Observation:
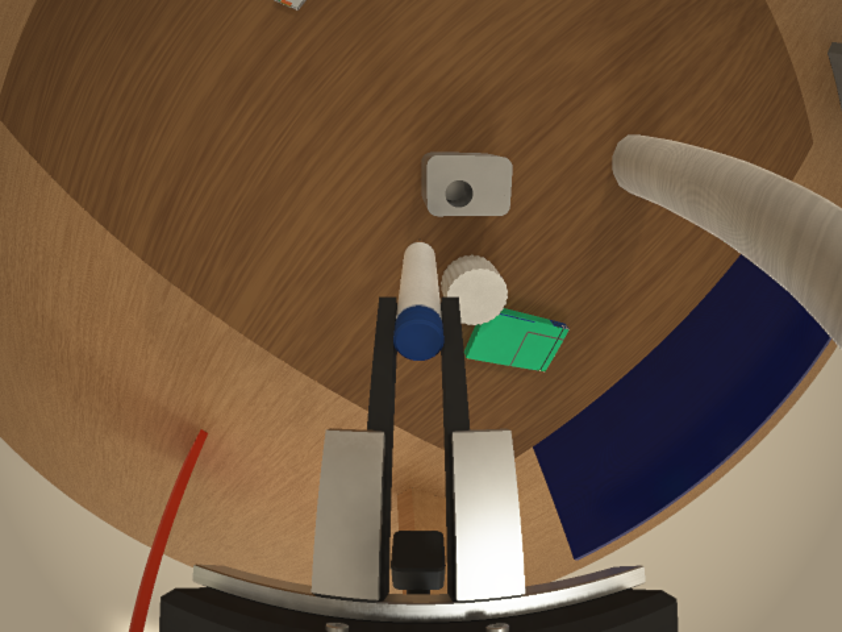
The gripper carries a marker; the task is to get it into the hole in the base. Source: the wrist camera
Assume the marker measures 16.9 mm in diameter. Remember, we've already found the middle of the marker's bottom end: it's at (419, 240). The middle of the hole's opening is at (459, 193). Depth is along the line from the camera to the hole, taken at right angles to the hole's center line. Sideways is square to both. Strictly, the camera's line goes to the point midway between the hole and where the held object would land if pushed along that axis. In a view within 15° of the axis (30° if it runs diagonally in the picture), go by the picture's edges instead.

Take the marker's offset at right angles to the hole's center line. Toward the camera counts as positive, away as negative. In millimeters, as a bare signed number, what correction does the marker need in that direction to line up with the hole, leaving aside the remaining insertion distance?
12.0

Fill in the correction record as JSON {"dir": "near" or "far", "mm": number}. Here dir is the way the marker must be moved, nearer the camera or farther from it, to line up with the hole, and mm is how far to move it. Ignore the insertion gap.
{"dir": "near", "mm": 12.0}

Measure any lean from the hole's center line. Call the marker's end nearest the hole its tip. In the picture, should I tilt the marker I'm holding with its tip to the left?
Yes

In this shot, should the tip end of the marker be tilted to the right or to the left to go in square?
It should be tilted to the left.

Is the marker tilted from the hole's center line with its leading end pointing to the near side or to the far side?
Far side
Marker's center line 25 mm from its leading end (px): (419, 253)
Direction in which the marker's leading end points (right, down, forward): [0.00, -0.50, 0.86]
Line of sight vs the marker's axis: 17°

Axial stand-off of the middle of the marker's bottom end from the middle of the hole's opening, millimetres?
Hard to tell from nearly end-on: roughly 0 to 22 mm. A side view would settle it.
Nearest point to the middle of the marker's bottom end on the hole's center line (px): (461, 195)
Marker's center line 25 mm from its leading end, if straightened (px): (423, 253)
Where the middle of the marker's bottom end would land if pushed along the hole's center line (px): (418, 237)
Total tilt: 5°
